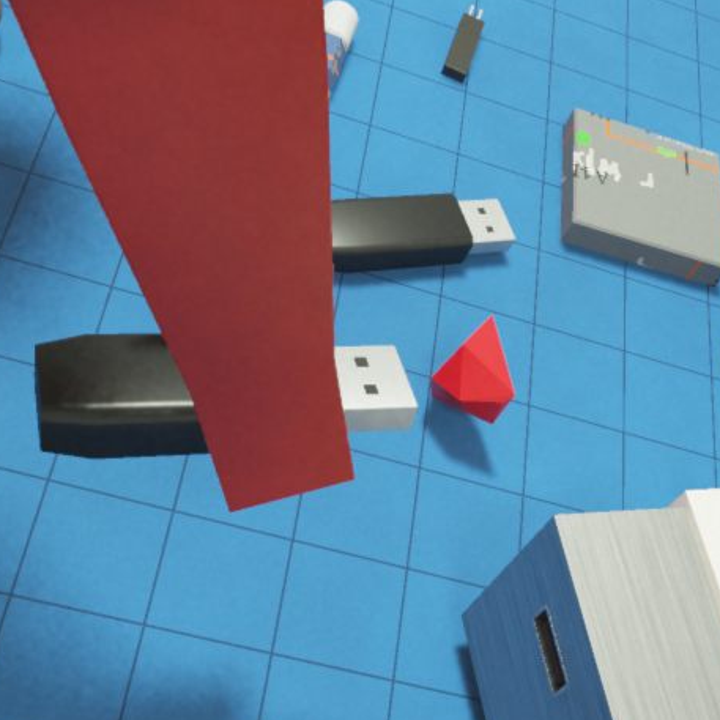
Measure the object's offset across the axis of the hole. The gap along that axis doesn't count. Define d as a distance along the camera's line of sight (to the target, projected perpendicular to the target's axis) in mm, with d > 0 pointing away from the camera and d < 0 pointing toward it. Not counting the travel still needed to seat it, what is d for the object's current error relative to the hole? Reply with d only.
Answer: -19.0
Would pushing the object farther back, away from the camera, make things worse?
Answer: No
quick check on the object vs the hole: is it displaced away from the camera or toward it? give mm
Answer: toward the camera, 19.0 mm
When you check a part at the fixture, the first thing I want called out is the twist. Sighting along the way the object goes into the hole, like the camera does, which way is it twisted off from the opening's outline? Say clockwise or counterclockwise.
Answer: counterclockwise
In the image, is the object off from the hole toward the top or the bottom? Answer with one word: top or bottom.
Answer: top
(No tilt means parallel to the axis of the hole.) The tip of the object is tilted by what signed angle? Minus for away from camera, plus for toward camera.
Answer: +2°
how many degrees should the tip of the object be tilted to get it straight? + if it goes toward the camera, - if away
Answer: -2°
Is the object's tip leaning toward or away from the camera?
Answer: It's leaning toward the camera.
